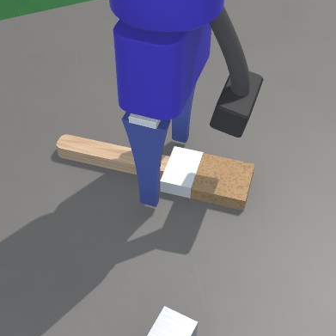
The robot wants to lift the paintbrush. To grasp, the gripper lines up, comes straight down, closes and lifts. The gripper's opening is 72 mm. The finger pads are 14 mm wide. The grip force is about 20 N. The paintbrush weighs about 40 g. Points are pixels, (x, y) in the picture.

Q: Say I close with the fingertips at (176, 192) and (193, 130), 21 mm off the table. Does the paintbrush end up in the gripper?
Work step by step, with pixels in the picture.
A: Way in: clear.
Between the pads: nothing. They close 8 mm short of it.
Answer: No.
